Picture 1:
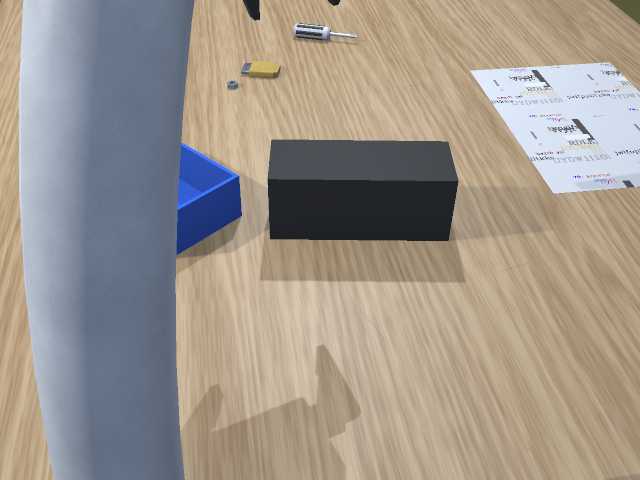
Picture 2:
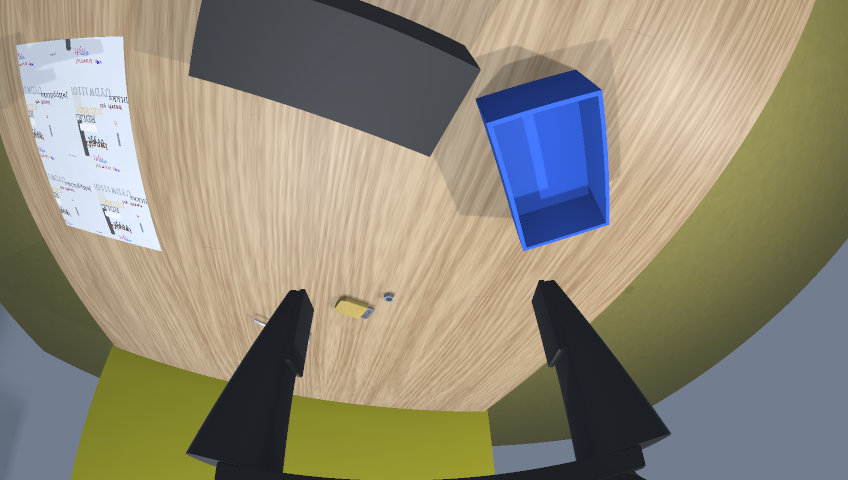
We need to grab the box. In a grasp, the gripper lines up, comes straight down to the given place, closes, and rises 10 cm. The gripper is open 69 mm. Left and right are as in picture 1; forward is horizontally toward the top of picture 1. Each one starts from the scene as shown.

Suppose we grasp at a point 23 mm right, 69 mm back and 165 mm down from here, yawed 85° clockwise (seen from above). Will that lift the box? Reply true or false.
false

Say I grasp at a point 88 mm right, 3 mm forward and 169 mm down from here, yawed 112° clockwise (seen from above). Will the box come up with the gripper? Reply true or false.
false

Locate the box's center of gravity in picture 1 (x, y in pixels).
[359, 190]
